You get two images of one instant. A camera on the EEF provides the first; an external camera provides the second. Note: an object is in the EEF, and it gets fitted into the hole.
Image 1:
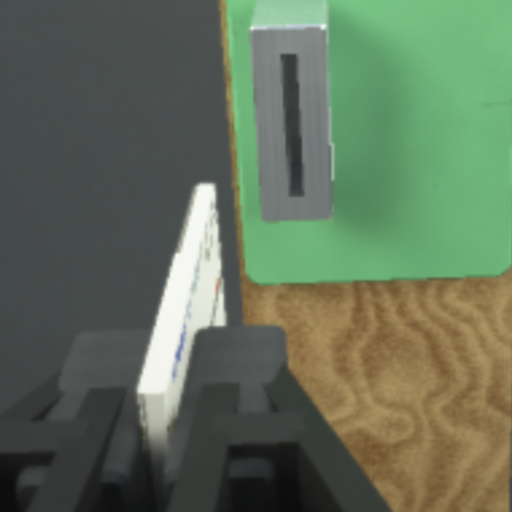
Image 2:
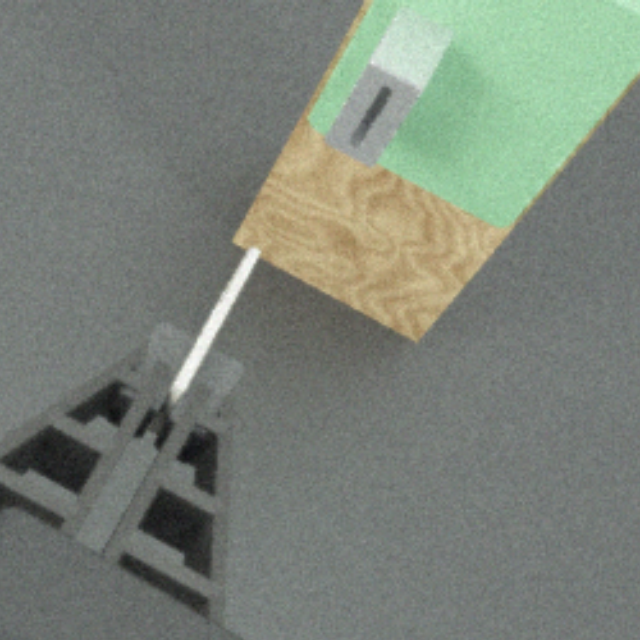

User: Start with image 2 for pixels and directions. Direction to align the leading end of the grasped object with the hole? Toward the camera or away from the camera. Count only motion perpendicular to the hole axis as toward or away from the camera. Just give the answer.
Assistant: Away
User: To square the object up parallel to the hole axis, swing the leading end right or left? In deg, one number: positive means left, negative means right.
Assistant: -0.8
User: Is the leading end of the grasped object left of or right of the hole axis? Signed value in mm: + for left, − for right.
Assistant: 7
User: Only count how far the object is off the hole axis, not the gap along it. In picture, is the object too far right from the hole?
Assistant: No
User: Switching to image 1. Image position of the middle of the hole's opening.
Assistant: (292, 127)
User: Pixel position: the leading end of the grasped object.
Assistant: (212, 282)
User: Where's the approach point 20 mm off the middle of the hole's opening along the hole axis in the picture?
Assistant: (286, 191)
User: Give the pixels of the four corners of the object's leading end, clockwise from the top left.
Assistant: (194, 184), (214, 183), (229, 374), (211, 375)
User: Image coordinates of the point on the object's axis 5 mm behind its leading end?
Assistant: (207, 309)
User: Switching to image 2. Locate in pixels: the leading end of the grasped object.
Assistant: (240, 275)
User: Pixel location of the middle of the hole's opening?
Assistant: (370, 117)
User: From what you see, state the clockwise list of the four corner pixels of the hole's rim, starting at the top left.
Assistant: (383, 84), (394, 90), (358, 148), (347, 143)
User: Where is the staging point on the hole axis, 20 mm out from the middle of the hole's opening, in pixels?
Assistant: (324, 199)
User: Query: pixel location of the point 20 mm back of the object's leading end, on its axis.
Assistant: (193, 359)
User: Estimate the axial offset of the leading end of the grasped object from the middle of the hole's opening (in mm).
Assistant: 43
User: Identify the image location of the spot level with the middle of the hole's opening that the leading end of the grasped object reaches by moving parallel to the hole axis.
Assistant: (342, 96)
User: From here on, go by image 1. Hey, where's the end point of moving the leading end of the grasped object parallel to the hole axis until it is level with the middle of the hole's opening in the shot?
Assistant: (247, 116)
